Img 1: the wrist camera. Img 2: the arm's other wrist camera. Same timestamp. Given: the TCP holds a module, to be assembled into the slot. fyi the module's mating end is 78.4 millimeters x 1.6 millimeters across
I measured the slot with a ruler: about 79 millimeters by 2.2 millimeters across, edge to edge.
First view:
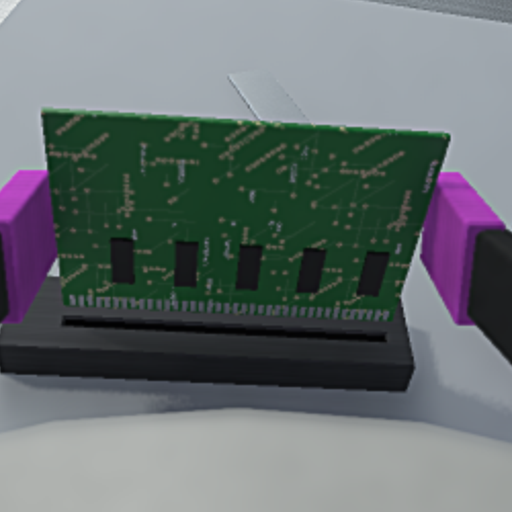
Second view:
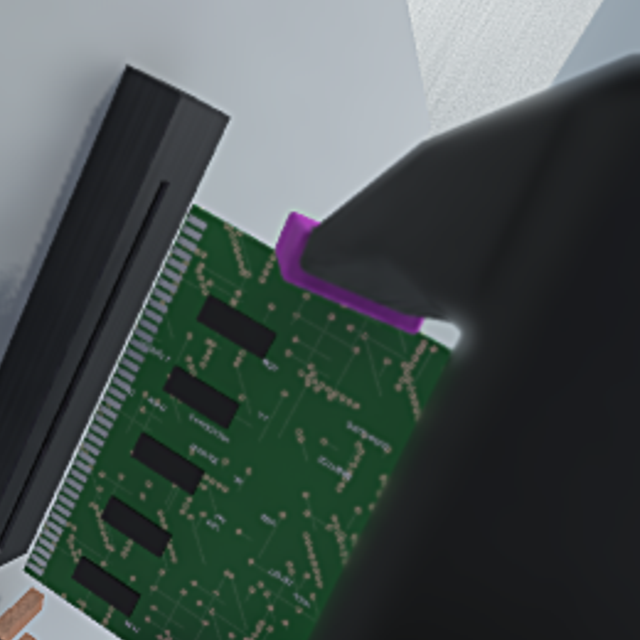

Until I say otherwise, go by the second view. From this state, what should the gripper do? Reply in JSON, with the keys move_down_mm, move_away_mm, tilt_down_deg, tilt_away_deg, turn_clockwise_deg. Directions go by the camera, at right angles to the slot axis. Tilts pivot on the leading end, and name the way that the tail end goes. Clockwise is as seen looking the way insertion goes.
{"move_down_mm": 0.0, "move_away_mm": 0.0, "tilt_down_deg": 0, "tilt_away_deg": 0, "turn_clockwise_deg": 0}
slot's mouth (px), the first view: (227, 329)
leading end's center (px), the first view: (229, 311)
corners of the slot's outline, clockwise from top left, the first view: (70, 317), (381, 333), (382, 340), (68, 324)
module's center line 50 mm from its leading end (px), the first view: (246, 146)
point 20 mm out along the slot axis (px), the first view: (233, 273)
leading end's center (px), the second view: (103, 400)
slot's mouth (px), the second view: (74, 381)
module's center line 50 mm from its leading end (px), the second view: (334, 546)
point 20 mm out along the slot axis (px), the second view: (162, 437)
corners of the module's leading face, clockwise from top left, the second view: (187, 212), (191, 213), (30, 561), (25, 563)
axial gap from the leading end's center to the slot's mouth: 7 mm
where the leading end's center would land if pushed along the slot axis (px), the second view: (74, 381)
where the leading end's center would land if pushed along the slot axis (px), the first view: (227, 329)
